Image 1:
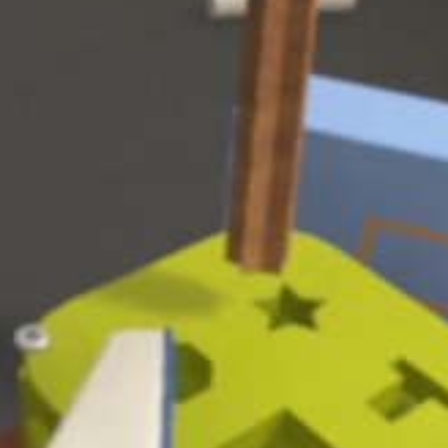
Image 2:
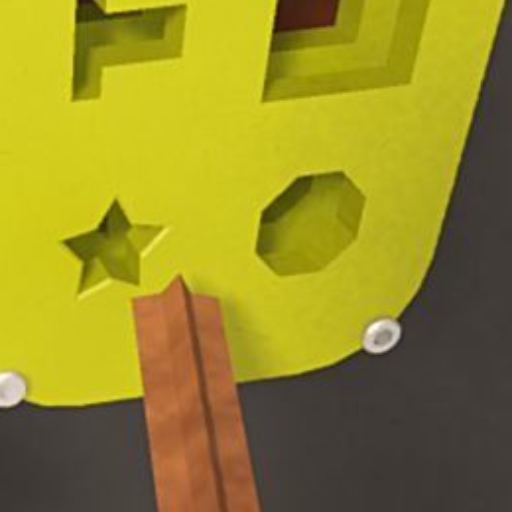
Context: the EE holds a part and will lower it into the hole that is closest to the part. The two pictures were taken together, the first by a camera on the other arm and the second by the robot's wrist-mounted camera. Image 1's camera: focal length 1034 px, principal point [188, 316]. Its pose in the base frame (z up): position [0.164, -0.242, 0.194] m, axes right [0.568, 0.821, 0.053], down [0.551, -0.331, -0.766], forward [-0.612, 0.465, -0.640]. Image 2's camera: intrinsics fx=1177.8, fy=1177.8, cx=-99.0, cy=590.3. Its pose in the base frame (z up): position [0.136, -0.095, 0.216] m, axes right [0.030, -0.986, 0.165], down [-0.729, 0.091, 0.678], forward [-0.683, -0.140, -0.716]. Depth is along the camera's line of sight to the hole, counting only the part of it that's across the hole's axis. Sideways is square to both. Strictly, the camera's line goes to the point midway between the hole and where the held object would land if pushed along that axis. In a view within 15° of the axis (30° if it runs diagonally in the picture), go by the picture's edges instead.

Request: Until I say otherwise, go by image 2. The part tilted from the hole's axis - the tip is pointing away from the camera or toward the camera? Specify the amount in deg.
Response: toward, 4 degrees

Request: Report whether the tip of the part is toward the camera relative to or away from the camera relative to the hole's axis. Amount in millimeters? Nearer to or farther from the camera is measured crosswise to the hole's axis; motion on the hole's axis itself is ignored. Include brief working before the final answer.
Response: Image 2: tip at [171, 305], hole at [113, 252]
Image 1: tip at [257, 266], hole at [288, 307]
Let g be the gap along the axis, d the offset away from image 2's camera, and s the offset to the right in image 2
s ≈ 2.5 mm
In image 2 it looks 9.5 mm out along the axis: 0.55 g + 0.83 d - 0.01 s = 9.5
In image 1 it looks 5.9 mm out along the axis: 0.78 g + 0.09 d - 0.62 s = 5.9
Solving: g = 8.9 mm, d = 5.6 mm
=> away, 5.6 mm

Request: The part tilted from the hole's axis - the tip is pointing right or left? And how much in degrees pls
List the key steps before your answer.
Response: Tip at [171, 305]
30 mm back along its center line: [201, 495]
If it were straight, that would be at [265, 448]
The difference has a component of 78.9 px left
At about 9.67 px/mm, that's 78.9 / 9.67 = 8.2 mm
Its back end leans asin(8.2 / 30) = 16° that way, so its tip points right
=> right, 16 degrees
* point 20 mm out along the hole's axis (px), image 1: [303, 208]
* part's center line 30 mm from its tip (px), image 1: [276, 80]
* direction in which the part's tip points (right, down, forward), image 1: [-0.07, 0.92, 0.40]
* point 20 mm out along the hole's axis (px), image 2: [164, 334]
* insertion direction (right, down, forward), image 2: [-0.16, -0.68, 0.72]
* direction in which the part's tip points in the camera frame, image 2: [0.02, -0.83, 0.56]
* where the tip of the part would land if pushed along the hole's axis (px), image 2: [149, 271]
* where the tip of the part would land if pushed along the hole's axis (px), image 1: [252, 308]

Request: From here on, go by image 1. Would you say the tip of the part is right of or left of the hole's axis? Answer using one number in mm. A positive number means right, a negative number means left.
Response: -5.9
